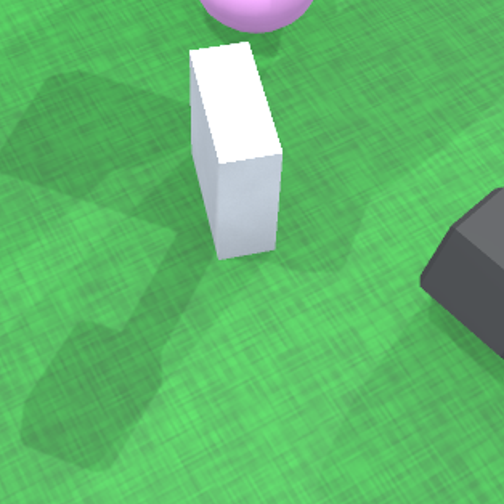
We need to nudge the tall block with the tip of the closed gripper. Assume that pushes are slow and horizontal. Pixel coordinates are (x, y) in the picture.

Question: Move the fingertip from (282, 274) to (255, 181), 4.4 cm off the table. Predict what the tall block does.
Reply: It slides along with almost no turn.
